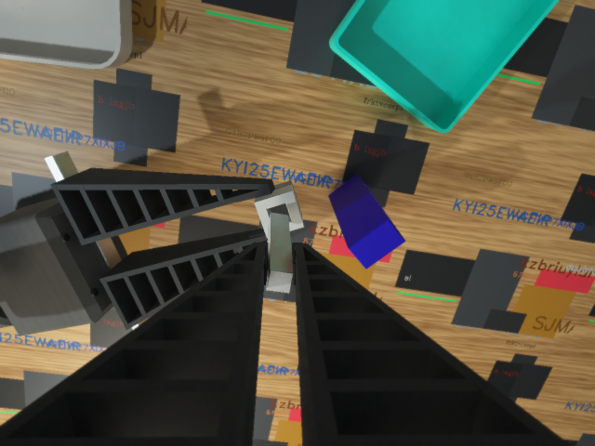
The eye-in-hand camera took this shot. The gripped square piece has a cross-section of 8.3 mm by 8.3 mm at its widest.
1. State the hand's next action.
Tilt the gripped square piece's rear end 4° towards the camera, pivoting on its tip. Roll it 27° counterclockwise, as seen from its rear end. Move the gripped square piece 1 mm right and 2 mm towards the camera. Then guide it straight in.

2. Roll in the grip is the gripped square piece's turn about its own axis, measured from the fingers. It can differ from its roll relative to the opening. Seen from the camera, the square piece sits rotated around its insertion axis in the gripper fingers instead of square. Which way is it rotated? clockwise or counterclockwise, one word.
clockwise

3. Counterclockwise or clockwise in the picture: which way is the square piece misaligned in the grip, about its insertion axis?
clockwise
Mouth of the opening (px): (279, 215)
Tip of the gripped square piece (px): (277, 221)
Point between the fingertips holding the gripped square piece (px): (280, 252)
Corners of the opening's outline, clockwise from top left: (267, 209), (285, 203), (291, 220), (273, 226)
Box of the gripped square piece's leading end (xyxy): [267, 212, 288, 230]
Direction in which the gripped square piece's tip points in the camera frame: [-0.06, -0.39, 0.92]
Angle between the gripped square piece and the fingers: 4°
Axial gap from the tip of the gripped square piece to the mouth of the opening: 5 mm
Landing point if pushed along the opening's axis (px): (278, 218)
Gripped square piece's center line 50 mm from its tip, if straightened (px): (276, 267)
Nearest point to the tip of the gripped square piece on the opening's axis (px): (279, 218)
